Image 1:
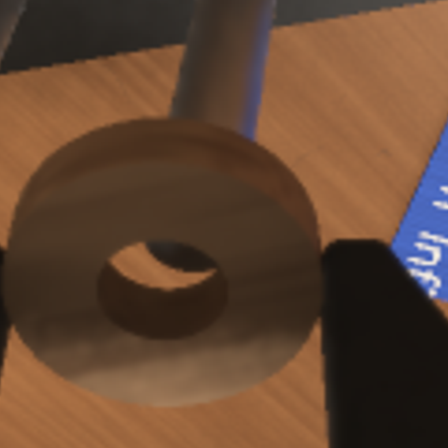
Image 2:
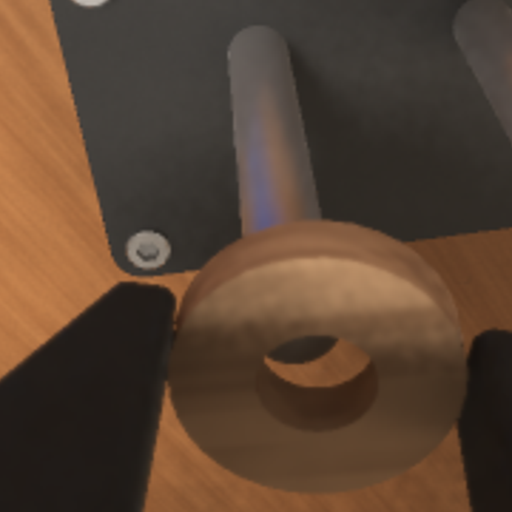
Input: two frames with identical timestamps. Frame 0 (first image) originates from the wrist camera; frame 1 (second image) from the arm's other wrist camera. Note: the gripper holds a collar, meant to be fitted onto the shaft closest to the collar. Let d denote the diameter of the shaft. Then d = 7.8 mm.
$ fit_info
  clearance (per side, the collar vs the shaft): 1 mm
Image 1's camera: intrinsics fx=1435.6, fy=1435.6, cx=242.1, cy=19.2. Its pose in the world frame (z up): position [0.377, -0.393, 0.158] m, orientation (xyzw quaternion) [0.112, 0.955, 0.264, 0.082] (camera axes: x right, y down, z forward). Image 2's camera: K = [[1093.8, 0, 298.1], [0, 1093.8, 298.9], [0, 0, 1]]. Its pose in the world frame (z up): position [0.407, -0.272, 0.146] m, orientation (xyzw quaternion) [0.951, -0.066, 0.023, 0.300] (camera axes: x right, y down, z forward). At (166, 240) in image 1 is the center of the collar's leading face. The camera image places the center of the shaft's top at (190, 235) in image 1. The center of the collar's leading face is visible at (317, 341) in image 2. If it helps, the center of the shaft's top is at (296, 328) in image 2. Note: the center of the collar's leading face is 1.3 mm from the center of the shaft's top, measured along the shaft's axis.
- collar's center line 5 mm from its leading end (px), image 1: (163, 284)
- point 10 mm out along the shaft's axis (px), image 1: (172, 325)
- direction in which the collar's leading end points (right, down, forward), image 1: [0.00, -0.52, 0.85]
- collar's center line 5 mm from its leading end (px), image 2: (317, 379)
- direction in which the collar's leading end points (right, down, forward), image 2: [0.01, -0.56, 0.83]
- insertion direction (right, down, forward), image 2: [-0.08, -0.57, 0.82]
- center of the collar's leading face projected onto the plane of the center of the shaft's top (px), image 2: (315, 332)
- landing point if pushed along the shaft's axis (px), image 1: (168, 230)

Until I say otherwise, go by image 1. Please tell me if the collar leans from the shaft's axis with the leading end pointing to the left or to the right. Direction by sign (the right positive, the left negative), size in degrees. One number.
-5

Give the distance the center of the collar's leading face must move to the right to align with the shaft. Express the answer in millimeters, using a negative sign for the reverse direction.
+1.7

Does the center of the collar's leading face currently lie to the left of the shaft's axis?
yes

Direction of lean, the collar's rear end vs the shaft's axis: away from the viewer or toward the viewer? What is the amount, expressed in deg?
toward, 1 degree

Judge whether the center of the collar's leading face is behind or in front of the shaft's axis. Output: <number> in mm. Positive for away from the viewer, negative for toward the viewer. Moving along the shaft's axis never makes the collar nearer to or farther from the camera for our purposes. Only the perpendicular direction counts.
0.0
